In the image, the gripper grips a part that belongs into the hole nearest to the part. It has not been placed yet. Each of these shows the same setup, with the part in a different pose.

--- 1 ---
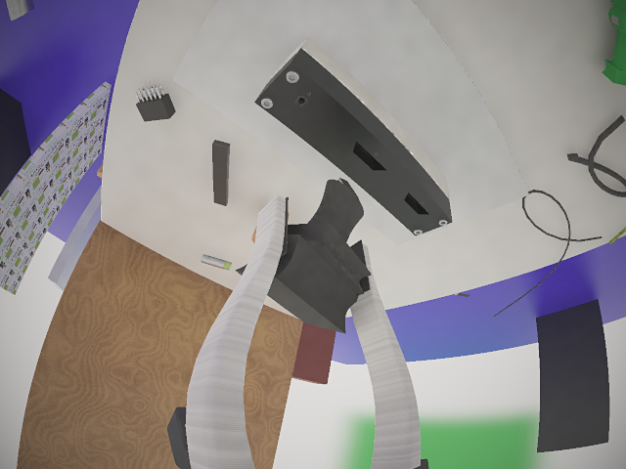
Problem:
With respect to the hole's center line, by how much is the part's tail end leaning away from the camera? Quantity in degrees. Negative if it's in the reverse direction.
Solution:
3

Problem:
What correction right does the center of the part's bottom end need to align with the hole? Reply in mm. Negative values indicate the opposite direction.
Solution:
8

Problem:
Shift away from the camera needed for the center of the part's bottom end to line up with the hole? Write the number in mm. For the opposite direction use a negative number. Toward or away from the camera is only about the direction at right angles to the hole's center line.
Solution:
-2

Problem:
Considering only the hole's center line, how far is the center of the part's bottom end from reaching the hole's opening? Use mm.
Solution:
25 mm

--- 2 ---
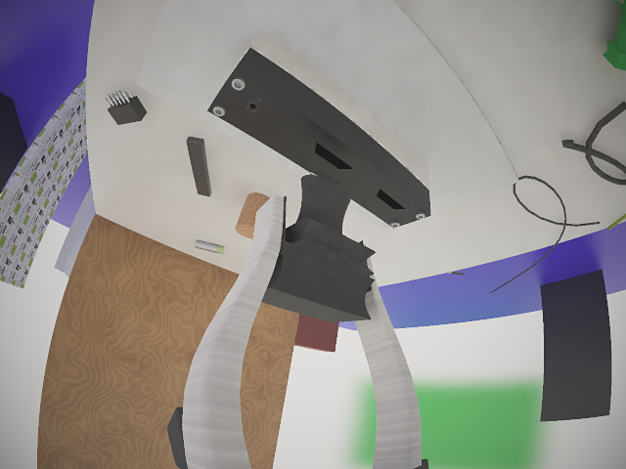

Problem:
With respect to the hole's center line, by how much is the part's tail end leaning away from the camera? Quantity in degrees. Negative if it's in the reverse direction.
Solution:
0

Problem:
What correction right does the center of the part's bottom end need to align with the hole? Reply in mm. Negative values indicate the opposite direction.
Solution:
0

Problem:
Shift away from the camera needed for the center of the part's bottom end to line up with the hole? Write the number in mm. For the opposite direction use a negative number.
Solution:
0

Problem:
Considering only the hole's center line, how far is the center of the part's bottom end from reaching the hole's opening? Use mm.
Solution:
14 mm

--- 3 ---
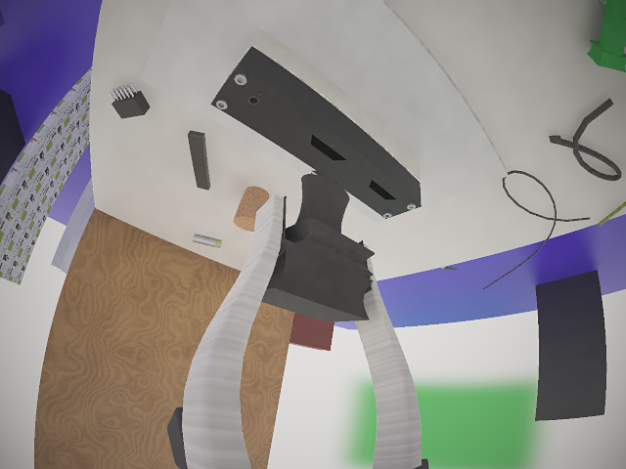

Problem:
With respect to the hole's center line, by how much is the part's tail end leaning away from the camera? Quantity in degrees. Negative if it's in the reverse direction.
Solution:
0

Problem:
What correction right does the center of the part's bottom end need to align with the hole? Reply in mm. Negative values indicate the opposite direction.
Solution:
-4

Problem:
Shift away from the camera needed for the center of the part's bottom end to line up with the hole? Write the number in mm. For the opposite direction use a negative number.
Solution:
6

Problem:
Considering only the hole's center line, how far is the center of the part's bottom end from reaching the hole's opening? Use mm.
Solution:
25 mm

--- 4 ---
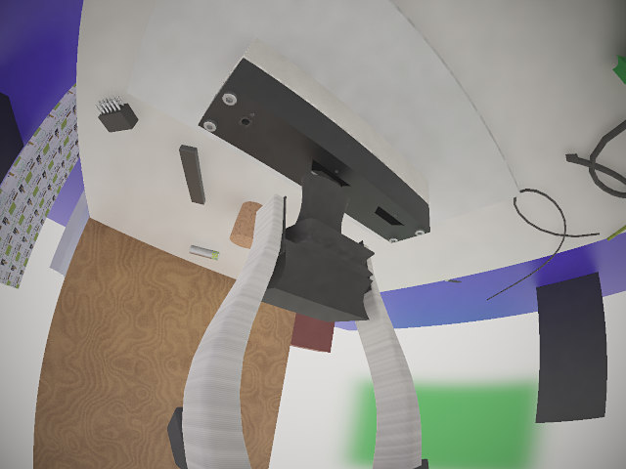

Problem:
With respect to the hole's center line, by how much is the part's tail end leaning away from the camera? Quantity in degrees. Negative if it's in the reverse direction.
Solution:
0

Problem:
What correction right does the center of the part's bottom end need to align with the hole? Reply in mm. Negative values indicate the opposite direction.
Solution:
0

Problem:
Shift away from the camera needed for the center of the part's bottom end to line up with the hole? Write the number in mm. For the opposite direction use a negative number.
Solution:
0

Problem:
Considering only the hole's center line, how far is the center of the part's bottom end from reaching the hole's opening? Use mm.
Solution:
1 mm

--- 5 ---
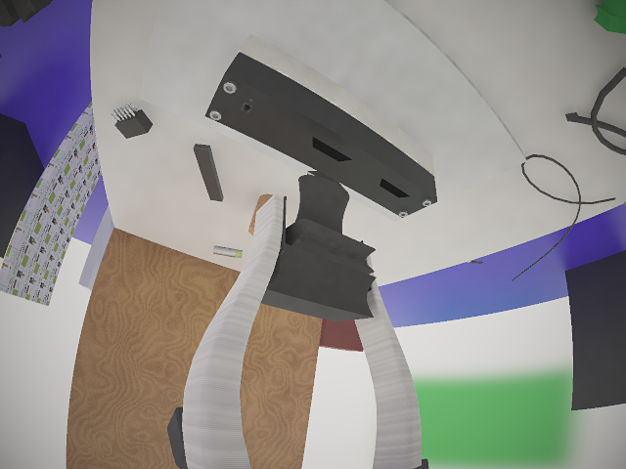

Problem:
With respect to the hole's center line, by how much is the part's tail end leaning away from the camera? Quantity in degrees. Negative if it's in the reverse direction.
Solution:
0

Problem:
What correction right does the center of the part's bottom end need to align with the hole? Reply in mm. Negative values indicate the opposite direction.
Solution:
0

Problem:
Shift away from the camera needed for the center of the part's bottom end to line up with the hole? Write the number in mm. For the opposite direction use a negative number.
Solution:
0

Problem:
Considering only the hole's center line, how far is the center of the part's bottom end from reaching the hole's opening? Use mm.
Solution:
18 mm

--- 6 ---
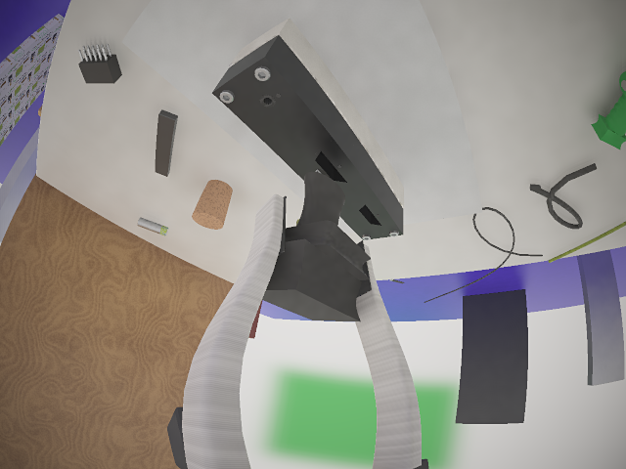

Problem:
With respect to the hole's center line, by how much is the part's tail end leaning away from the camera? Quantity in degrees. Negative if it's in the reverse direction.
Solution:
0

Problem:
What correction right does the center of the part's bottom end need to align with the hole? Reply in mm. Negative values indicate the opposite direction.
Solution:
0

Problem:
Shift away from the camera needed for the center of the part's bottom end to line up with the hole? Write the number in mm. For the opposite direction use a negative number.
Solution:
0

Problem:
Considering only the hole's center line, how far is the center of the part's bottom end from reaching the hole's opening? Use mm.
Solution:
6 mm

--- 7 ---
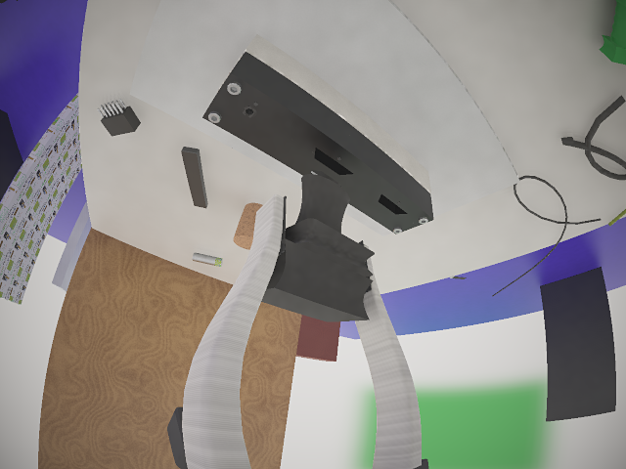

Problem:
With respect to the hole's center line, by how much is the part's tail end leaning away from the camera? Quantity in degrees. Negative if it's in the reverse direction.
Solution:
2

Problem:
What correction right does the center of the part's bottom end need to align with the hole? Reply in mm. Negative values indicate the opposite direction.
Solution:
1

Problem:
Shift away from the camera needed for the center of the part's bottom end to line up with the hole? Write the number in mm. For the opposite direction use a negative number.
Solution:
-2

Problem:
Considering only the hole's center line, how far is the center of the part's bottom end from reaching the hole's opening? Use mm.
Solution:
8 mm

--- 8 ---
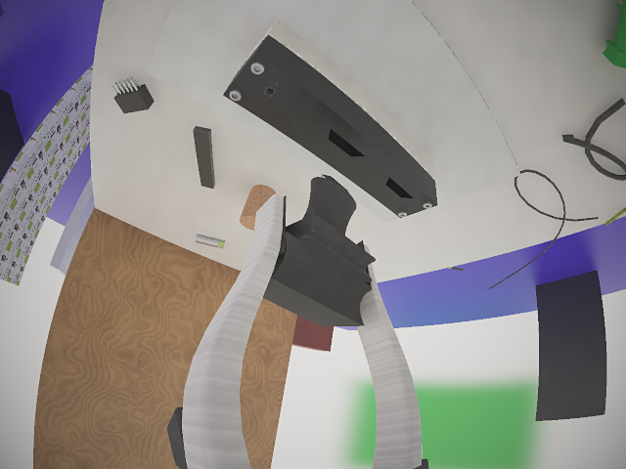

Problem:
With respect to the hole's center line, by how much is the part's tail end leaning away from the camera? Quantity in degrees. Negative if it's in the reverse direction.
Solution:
-4

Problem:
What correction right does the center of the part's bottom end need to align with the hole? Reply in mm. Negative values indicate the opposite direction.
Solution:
1

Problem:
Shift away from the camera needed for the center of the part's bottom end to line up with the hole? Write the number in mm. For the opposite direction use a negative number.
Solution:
-6

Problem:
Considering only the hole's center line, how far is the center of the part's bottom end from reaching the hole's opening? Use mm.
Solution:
23 mm
